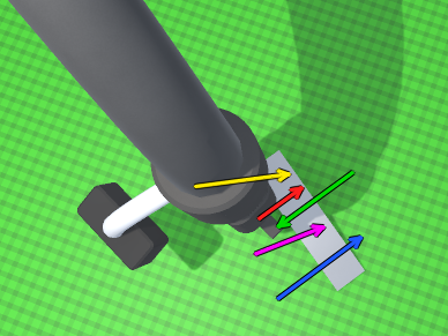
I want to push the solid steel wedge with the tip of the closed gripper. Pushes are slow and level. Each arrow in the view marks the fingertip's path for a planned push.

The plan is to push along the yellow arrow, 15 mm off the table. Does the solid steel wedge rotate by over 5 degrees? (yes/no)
yes
